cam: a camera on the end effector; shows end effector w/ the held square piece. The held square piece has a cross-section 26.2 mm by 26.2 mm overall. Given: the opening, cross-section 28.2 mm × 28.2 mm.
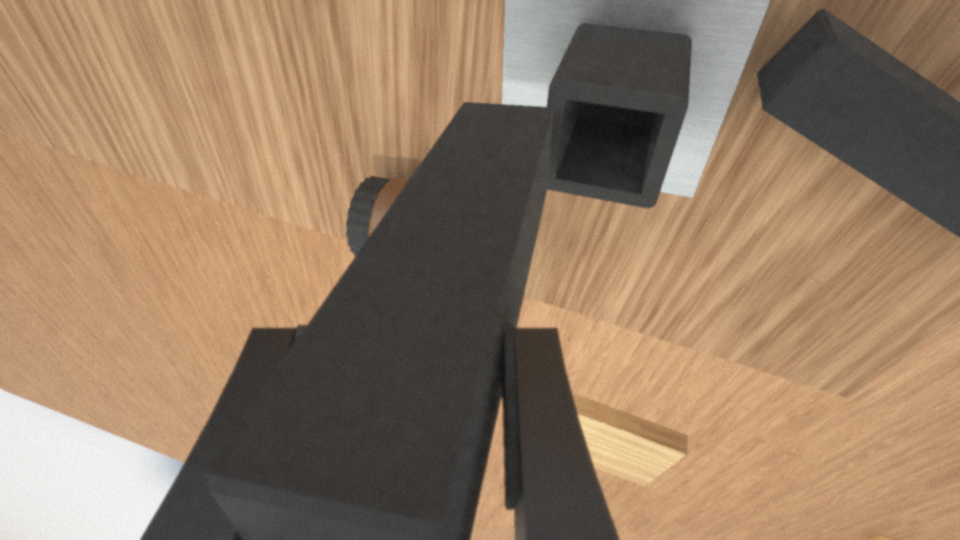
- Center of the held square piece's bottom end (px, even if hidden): [507, 145]
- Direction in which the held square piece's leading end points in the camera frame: [0.21, -0.60, 0.77]
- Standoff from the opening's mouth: 0.83 cm
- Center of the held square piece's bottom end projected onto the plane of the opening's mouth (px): [514, 131]
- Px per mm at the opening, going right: 3.3
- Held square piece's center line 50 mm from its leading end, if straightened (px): [451, 255]

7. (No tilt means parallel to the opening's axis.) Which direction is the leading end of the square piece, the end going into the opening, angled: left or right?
left

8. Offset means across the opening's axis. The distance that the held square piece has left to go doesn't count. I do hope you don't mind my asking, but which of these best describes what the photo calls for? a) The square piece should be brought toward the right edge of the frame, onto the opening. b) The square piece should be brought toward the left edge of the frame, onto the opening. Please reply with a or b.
a

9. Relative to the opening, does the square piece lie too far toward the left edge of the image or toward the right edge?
It lies too far toward the left edge.

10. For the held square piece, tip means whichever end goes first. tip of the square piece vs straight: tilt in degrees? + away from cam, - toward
+9°

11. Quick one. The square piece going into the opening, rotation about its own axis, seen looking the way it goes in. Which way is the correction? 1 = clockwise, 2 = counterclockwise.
1

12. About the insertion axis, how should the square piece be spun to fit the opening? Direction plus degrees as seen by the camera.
CW 3°
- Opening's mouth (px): [605, 149]
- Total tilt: 10 deg
